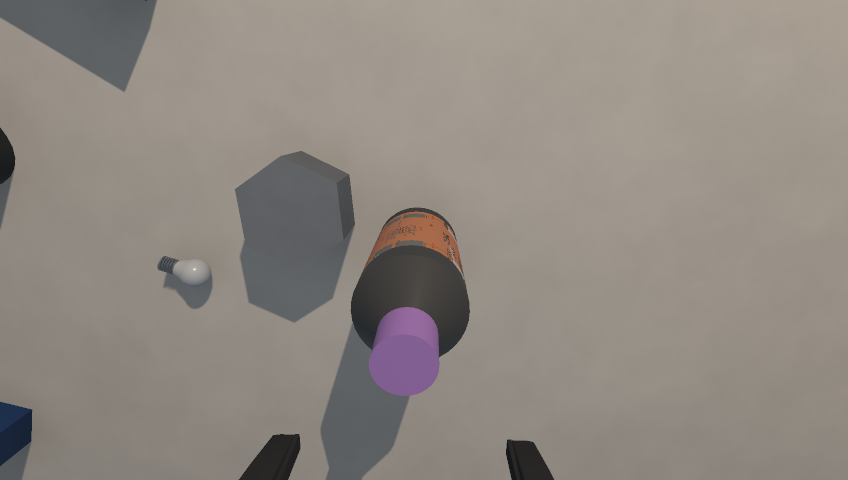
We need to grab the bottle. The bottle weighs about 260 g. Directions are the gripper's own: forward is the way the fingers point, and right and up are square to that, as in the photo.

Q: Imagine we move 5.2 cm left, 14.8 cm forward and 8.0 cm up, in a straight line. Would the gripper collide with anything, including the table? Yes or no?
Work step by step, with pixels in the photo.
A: Path of the gripper's tip: (403, 443) to (333, 148)
Height above the table: 19.7 cm to 4.8 cm
Nothing is in the way.
Answer: No
